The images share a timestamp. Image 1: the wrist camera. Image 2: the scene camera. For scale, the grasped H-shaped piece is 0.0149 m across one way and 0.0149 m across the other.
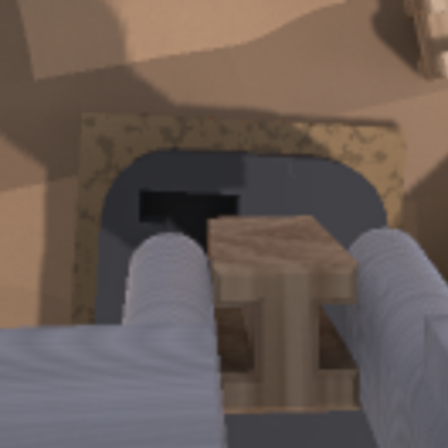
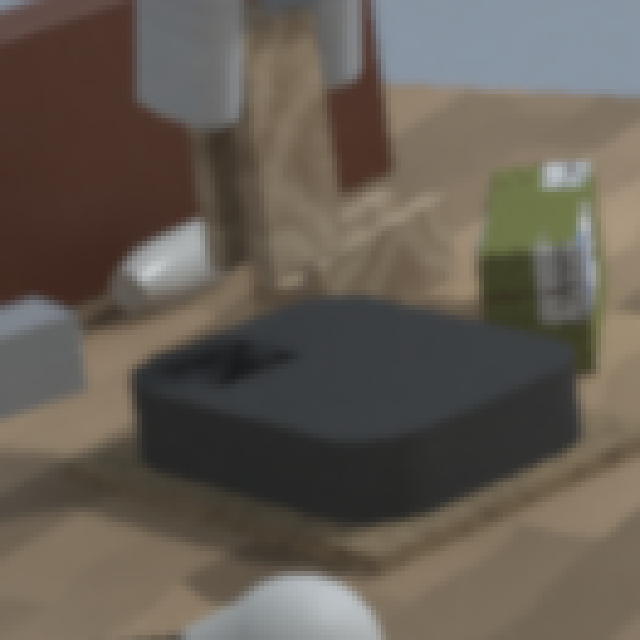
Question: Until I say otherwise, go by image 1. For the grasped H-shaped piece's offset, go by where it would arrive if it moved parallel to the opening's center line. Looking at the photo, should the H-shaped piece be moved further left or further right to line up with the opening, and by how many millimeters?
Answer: Further left, 10.6 mm

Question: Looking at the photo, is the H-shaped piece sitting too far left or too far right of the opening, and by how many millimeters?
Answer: Too far right, 10.6 mm

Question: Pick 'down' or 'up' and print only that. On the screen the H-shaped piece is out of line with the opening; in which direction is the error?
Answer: down

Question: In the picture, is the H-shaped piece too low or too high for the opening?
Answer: It's too low in the picture.

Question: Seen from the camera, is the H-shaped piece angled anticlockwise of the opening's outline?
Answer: Yes

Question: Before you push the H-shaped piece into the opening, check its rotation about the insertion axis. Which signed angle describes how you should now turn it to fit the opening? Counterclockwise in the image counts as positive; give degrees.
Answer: -4.0°

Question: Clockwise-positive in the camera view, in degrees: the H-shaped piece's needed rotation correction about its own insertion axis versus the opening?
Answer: 4.0°
